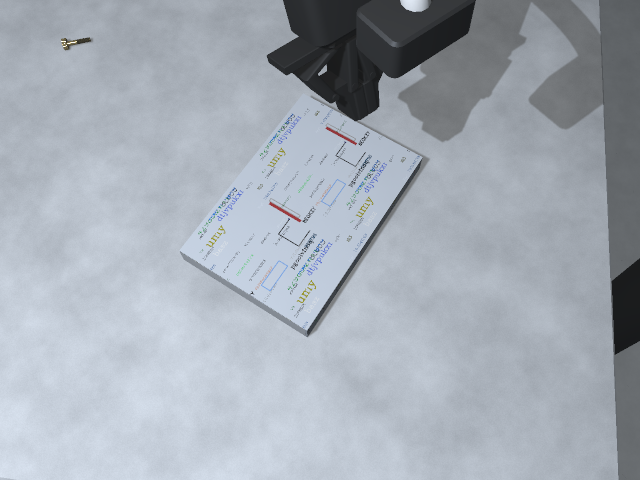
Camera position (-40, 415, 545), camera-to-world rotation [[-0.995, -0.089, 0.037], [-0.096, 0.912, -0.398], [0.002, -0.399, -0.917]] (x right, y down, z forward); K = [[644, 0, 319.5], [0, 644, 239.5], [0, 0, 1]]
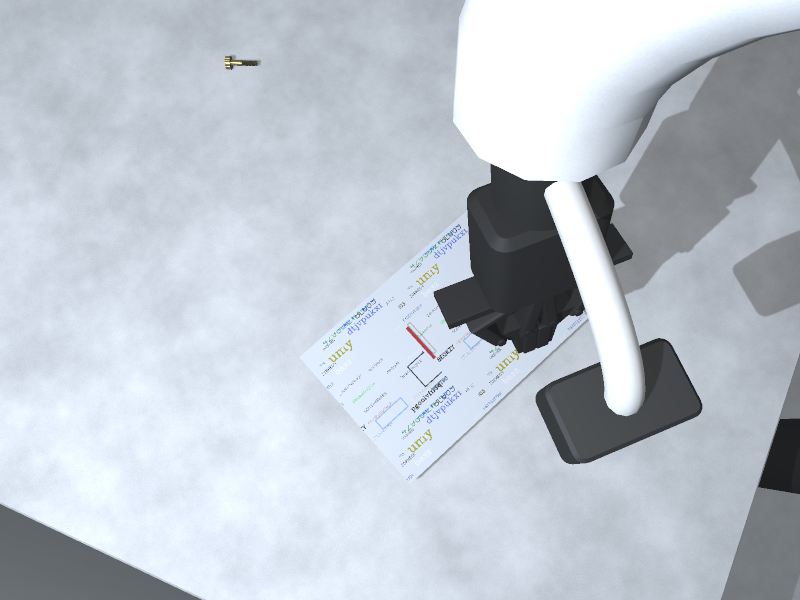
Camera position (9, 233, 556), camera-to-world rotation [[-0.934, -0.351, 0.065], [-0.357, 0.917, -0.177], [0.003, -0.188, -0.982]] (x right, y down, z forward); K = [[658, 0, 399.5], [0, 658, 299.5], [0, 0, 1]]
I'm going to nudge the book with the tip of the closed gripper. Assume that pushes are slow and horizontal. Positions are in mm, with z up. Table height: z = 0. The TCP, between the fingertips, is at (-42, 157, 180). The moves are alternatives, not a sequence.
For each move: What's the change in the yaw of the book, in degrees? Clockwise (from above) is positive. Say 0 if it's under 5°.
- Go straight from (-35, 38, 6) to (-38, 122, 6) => 14
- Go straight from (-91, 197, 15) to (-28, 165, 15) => 0
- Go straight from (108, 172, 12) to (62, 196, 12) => -15
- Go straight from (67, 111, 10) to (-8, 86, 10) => 26
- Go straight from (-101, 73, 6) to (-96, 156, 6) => 29
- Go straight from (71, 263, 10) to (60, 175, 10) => 23
